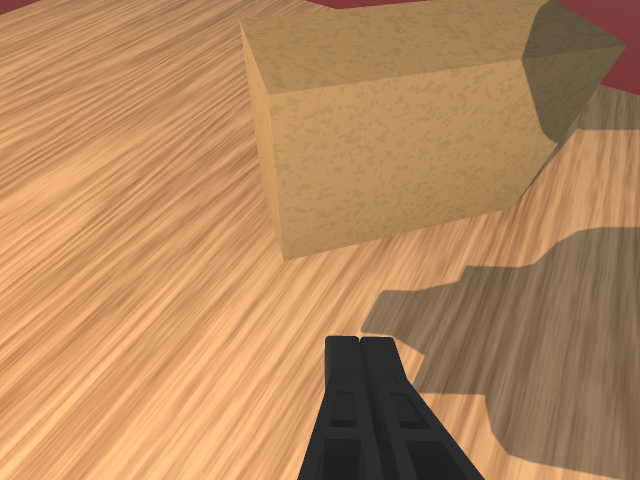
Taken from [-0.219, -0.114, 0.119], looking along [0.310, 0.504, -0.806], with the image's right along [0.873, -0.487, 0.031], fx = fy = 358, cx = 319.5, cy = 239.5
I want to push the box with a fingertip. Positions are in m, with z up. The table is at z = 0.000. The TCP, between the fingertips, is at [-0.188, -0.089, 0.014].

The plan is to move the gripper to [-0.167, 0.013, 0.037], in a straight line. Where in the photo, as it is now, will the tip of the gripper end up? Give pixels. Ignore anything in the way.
[274, 88]

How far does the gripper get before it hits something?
About 0.041 m
